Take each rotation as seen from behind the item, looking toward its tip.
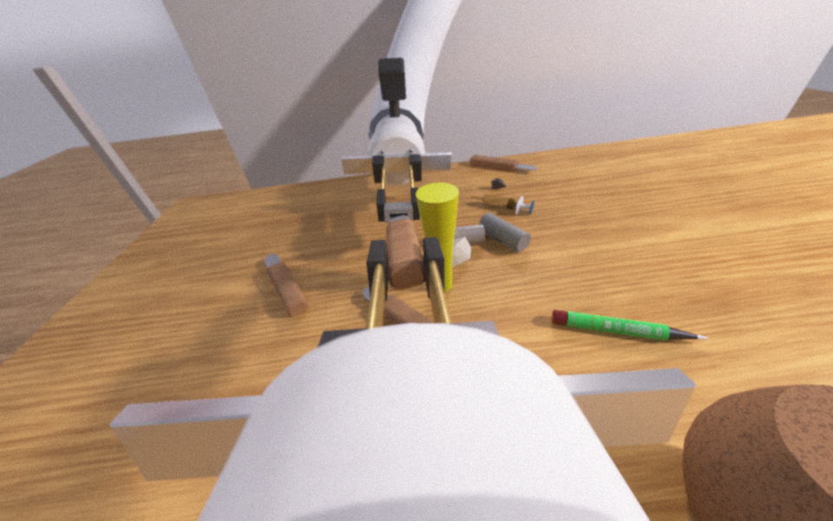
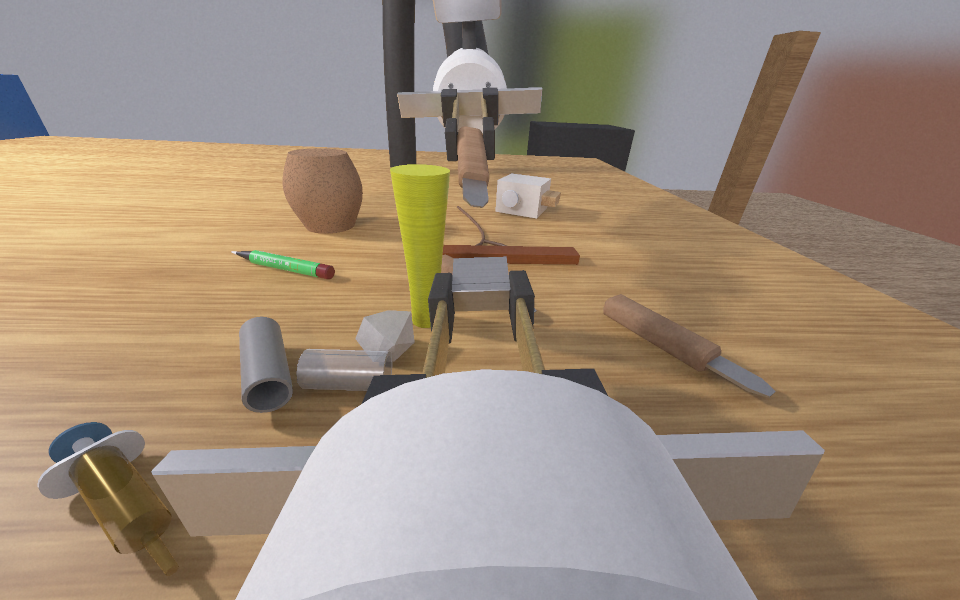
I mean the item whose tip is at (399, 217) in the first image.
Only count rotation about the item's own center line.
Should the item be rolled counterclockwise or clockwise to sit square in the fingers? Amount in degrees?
12.5 degrees clockwise
